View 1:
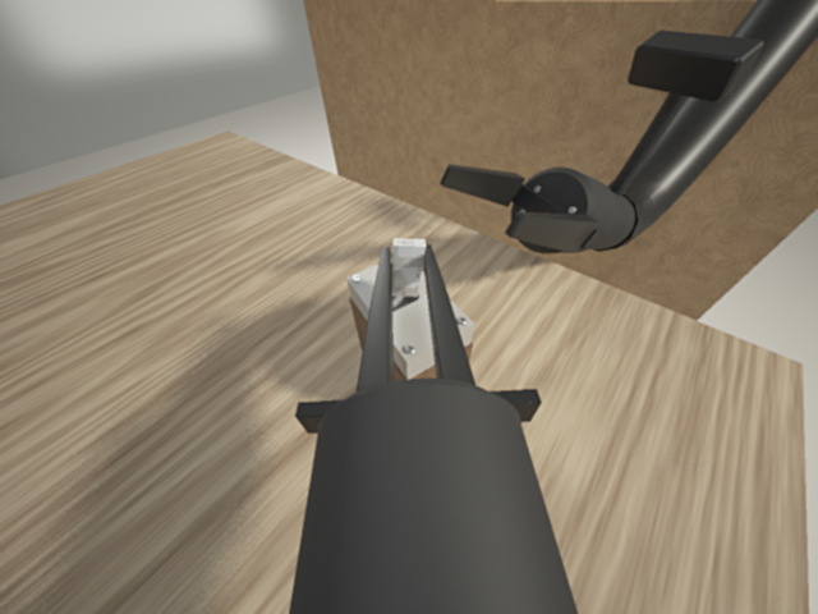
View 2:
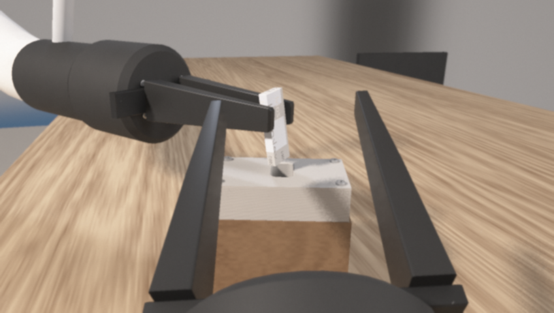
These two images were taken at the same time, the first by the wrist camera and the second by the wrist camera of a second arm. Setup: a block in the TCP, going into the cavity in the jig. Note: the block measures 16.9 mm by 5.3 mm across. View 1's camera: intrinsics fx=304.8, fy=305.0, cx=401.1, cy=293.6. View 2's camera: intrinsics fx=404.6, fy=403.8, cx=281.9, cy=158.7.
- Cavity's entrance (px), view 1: x=399, y=299
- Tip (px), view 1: x=404, y=293
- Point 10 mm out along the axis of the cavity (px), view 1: x=399, y=288
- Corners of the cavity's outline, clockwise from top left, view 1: x=378, y=300, x=410, y=286, x=421, y=297, x=388, y=313
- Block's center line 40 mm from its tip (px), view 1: x=408, y=246
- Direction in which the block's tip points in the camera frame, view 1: [-0.06, 0.62, 0.78]
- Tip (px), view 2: x=279, y=160
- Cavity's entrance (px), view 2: x=282, y=169
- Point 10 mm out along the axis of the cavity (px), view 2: x=282, y=154
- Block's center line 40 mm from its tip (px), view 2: x=271, y=96
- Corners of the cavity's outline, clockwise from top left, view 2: x=272, y=162, x=293, y=162, x=293, y=176, x=271, y=176
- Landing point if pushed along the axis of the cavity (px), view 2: x=279, y=170
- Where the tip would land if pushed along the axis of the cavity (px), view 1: x=404, y=299

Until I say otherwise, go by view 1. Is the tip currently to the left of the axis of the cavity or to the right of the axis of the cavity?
Right

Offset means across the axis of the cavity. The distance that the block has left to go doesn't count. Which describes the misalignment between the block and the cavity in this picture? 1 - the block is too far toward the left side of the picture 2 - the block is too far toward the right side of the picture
2

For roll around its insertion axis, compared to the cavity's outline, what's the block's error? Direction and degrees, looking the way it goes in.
Clockwise 29.7°

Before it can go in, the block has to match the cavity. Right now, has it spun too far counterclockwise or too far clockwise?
clockwise

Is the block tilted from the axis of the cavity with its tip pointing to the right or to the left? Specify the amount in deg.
Left, 5.4°

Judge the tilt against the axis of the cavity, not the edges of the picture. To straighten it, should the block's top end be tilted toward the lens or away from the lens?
Away from the lens, 4.8 degrees.

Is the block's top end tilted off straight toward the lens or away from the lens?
Toward the lens, 4.8 degrees.

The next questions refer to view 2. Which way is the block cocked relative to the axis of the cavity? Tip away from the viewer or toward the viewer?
Away

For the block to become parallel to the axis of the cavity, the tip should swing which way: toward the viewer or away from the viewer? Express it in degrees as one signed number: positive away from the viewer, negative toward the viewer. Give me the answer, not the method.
-2.2
